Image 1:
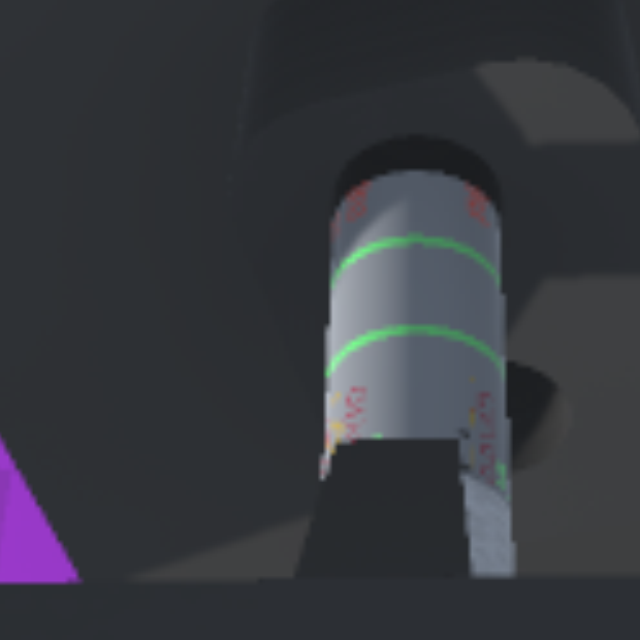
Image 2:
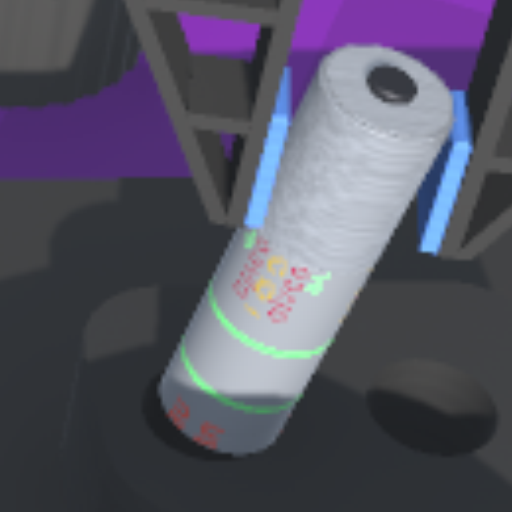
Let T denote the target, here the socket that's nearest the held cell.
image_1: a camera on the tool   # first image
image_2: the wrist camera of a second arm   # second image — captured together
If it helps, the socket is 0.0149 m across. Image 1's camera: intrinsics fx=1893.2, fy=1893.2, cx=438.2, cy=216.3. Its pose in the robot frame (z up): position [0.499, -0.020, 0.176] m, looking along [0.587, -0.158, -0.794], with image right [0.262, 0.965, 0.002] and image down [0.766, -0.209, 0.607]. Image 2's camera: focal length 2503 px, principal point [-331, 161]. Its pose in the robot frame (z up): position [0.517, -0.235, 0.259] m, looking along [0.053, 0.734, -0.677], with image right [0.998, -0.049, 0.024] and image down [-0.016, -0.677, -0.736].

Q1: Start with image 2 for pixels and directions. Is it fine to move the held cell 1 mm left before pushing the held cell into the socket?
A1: No. Swing the held cell's rear end 9.6° left, pivoting on its tip. Then make that move, and push it straight in.
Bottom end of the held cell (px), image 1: [416, 225]
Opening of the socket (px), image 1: [417, 205]
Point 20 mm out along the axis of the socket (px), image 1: [415, 360]
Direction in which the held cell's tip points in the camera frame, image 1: [-0.01, -0.73, 0.68]
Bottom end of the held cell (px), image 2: [219, 406]
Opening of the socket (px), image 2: [206, 411]
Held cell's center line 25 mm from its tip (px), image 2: [298, 258]
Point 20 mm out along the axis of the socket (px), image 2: [237, 288]
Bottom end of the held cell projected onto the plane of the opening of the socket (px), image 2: [217, 414]
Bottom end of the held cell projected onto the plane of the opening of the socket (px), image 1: [416, 216]
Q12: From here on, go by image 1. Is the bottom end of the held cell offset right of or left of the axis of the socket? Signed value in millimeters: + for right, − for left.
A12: 0
